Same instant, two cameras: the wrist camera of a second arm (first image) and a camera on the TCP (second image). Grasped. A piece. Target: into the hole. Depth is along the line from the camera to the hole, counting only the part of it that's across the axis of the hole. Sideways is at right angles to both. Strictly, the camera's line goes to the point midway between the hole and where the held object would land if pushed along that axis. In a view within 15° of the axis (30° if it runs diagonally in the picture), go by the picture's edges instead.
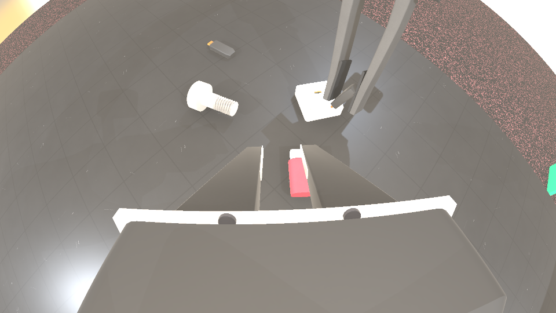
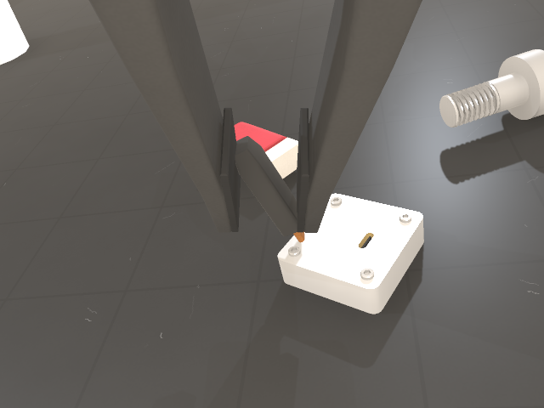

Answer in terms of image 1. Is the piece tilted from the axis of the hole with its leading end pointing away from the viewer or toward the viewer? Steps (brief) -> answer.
Leading end at (333, 105)
30 mm back along its center line: (347, 93)
If it were straight, that would be at (340, 87)
The difference has a component of 2.5 px toward the viewer
At about 0.77 px/mm, that's 2.5 / 0.77 = 3.2 mm
Its tail end leans asin(3.2 / 30) = 6° that way, so its leading end points away from the viewer
So: away
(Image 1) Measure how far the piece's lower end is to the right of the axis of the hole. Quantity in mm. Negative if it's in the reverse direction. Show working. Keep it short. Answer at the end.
Leading end at (333, 105), hole at (317, 92)
Gap along the axis ≈ 2.6 mm
Pushed straight in, it lands at (332, 106)
Its miss has a component of 18.6 px to the right
Scale that way ≈ 0.94 px/mm
Offset = 18.6 / 0.94 = 19.8 mm
So: 19.8
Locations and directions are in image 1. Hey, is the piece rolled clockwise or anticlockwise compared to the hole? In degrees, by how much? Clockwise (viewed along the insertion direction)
anticlockwise, 34°
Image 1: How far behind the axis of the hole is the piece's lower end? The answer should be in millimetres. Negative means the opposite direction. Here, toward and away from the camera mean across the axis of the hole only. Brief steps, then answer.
Image 1: leading end at (333, 105), hole at (317, 92)
Image 2: leading end at (301, 235), hole at (366, 240)
Let g be the gap along the axis, d the offset away from image 1's camera, and s the offset to the right in image 1
s ≈ 19.8 mm
In image 1 it looks -8.7 mm out along the axis: 0.64 g + 0.76 d - 0.04 s = -8.7
In image 2 it looks 4.5 mm out along the axis: 0.75 g - 0.61 d - 0.26 s = 4.5
Solving: g = 2.6 mm, d = -12.6 mm
So: -12.6
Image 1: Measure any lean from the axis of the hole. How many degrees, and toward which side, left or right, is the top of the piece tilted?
17 degrees, right
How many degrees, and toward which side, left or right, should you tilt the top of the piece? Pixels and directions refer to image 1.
17 degrees, left
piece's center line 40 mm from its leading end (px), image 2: (246, 153)
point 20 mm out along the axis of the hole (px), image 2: (360, 196)
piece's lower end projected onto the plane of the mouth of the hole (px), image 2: (302, 240)
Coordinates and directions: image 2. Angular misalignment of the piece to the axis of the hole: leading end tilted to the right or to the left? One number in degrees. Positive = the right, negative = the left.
18
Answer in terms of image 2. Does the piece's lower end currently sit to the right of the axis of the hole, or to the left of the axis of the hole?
left
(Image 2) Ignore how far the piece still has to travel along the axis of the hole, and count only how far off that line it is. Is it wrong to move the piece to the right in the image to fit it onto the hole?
No
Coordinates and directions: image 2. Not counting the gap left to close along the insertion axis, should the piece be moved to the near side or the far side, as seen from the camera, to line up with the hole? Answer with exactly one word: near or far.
near
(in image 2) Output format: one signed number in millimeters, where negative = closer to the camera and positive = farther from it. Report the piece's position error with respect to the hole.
5.6
